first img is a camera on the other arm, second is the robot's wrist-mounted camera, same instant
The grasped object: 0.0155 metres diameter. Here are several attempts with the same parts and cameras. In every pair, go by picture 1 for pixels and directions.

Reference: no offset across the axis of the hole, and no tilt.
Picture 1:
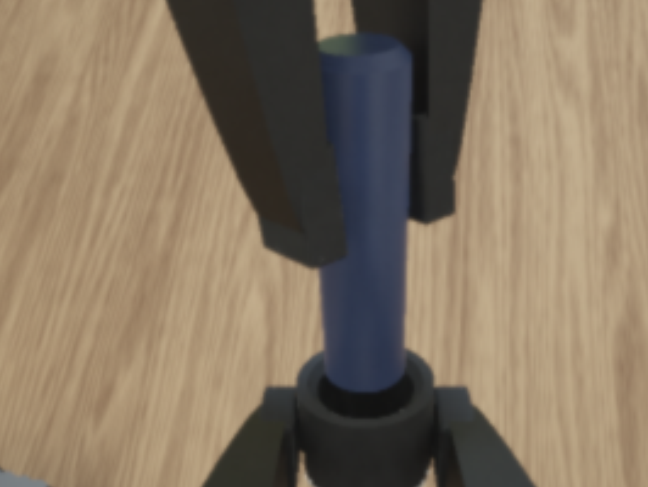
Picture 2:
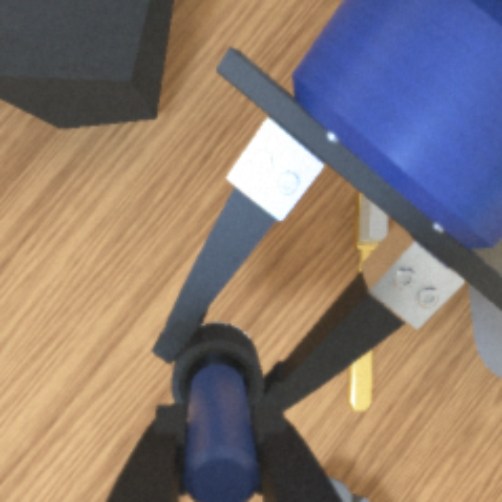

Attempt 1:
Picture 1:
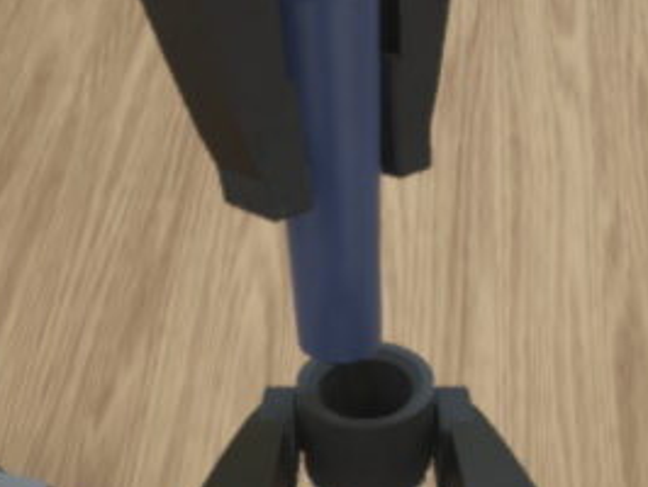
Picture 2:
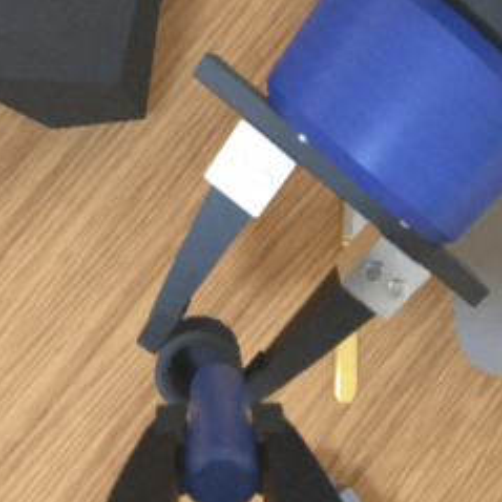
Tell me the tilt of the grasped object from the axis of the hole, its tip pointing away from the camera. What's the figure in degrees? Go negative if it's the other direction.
0
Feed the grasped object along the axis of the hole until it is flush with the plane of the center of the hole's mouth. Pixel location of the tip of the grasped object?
[342, 391]

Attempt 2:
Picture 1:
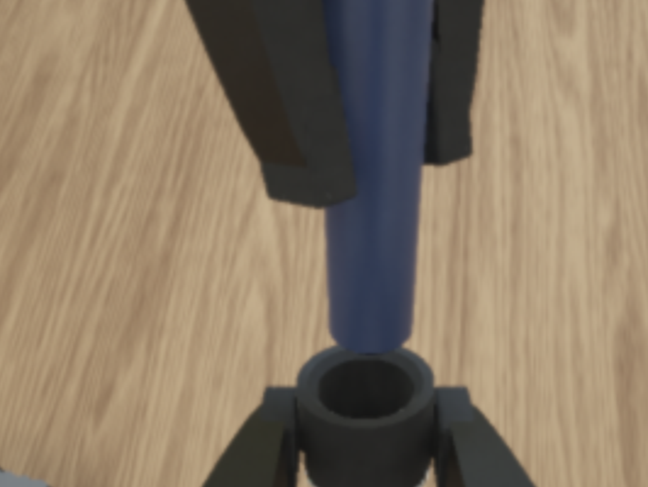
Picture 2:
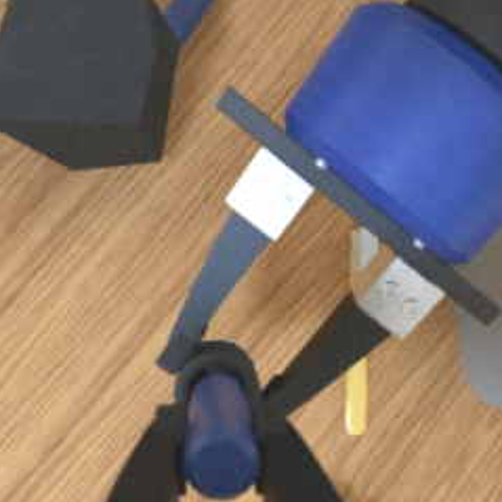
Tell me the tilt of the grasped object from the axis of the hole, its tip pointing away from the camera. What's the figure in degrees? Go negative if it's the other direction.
2
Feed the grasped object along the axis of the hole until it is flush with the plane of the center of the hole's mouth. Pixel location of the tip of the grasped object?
[371, 385]

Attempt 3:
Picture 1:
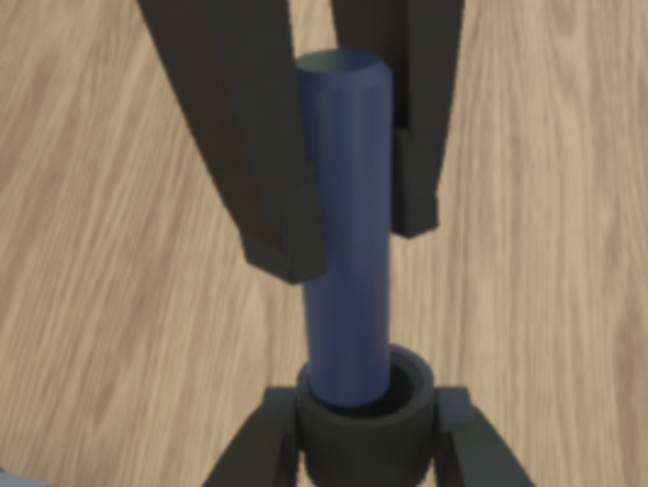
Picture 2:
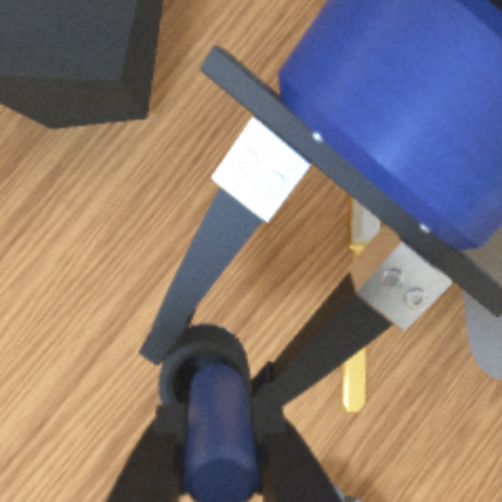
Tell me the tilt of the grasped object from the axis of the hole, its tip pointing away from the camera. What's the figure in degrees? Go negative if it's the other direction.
0
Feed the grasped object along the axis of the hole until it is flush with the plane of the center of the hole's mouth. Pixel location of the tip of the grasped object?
[350, 387]

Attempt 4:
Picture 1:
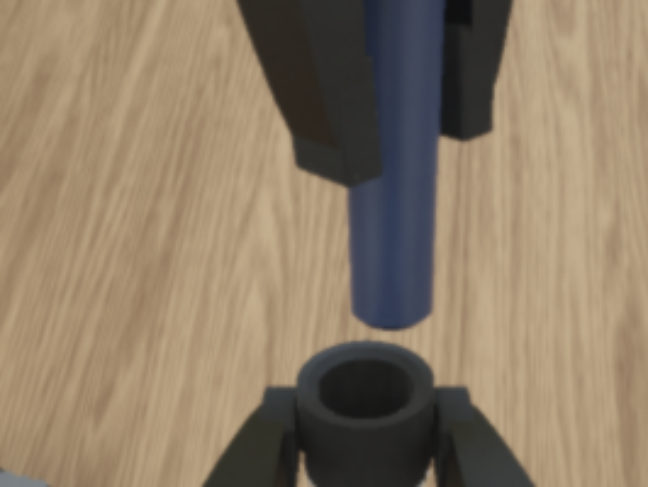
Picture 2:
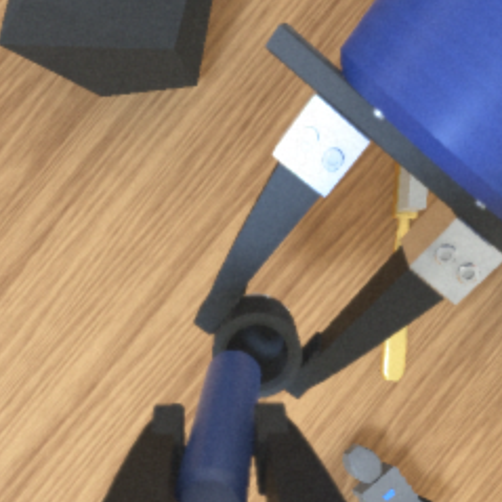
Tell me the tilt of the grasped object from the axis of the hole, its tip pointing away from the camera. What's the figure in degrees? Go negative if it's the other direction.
-7
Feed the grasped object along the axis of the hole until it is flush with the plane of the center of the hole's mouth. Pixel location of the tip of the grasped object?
[391, 366]
